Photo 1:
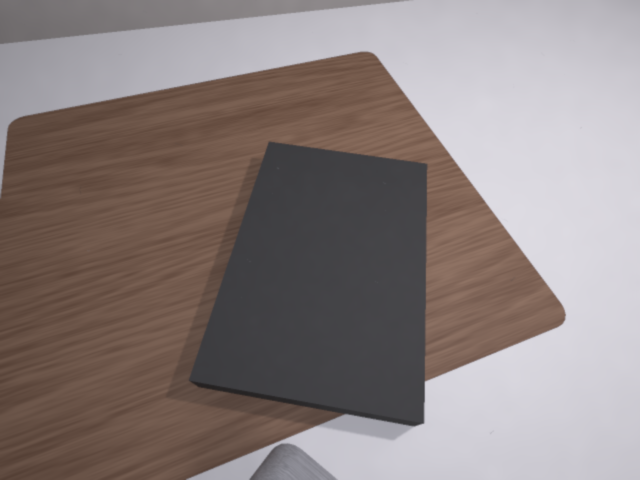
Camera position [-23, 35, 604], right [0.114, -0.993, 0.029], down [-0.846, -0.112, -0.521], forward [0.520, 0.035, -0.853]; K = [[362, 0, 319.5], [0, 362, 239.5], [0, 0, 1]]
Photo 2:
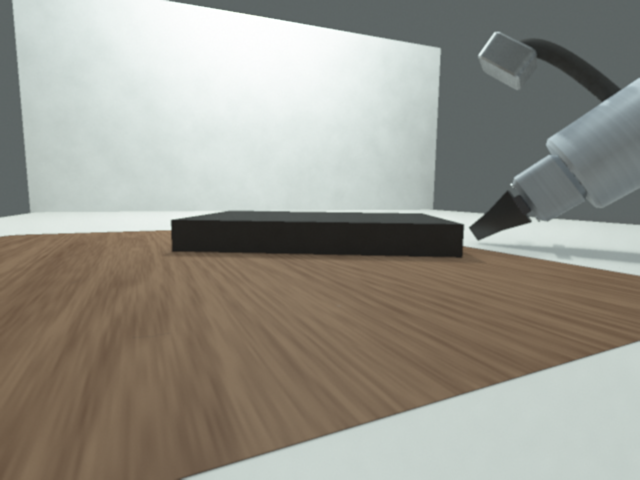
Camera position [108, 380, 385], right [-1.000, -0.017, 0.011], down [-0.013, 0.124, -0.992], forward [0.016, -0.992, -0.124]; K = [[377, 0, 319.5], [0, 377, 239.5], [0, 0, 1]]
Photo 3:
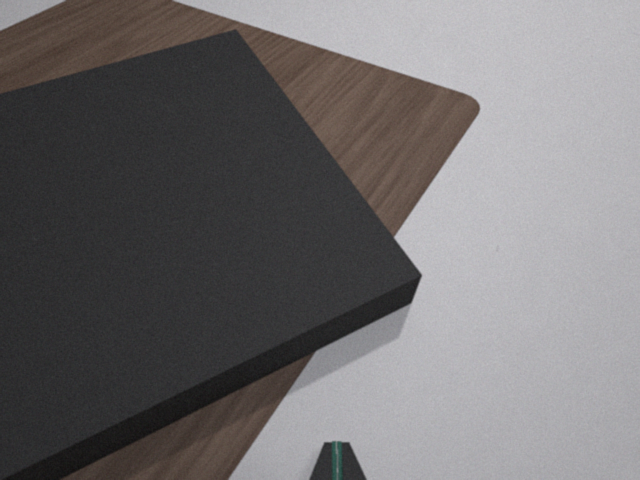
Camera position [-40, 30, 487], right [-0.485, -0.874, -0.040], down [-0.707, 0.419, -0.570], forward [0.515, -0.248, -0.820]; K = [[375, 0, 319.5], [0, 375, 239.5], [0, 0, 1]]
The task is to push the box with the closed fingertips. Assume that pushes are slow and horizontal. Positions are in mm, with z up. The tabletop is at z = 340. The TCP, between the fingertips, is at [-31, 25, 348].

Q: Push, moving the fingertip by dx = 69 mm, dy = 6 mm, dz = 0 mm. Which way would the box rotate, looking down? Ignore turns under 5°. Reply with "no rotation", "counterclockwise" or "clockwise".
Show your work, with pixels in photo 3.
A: The push goes from [337, 458] to [239, 298].
In photo 3, it goes mostly up.
The center of mass is at [172, 182]. Projected to the push's height, it's at [175, 187].
The push's line passes through the center of mass.
Pushing up, through the center of mass, slides it with almost no turn.
Answer: no rotation
